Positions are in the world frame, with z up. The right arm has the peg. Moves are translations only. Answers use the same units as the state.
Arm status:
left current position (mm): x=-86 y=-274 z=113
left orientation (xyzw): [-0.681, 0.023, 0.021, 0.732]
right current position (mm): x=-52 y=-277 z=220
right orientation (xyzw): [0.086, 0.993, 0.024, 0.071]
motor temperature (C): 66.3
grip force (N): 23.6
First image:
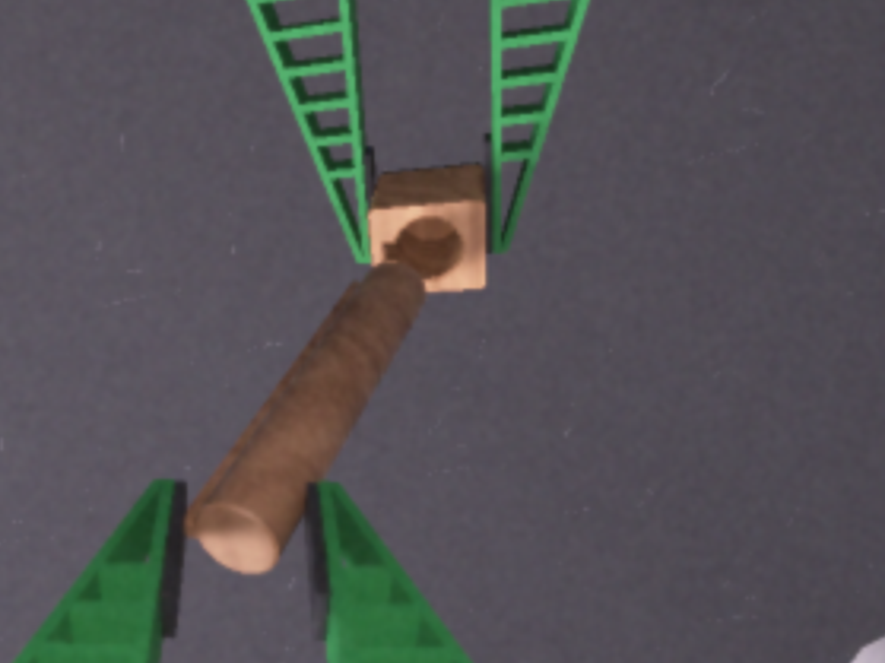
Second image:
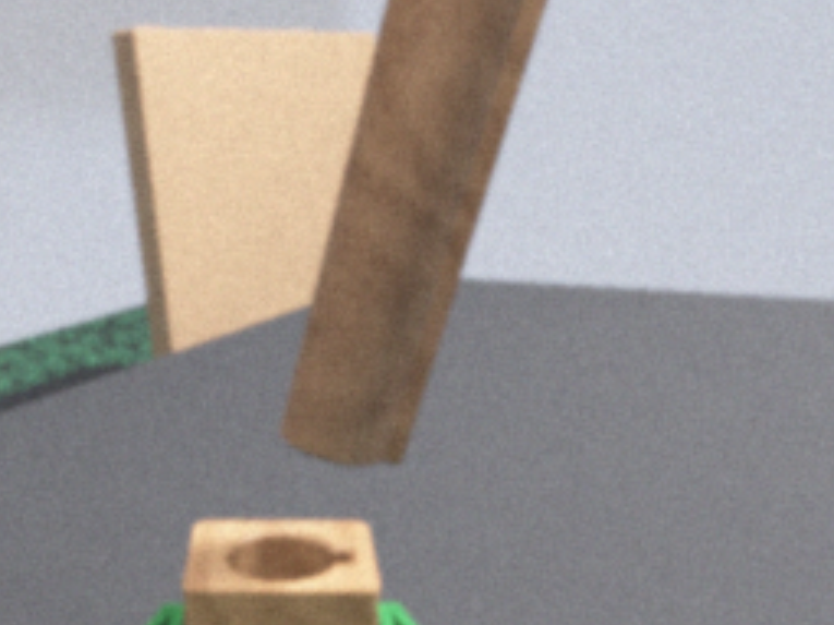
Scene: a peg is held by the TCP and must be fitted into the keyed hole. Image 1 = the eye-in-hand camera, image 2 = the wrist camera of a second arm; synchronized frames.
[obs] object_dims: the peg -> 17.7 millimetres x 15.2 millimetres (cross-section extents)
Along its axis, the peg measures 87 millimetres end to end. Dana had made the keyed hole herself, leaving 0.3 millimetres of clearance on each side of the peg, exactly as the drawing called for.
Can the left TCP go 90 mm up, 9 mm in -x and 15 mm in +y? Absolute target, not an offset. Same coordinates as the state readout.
x=-95 y=-259 z=203

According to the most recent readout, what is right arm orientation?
[0.086, 0.993, 0.024, 0.071]
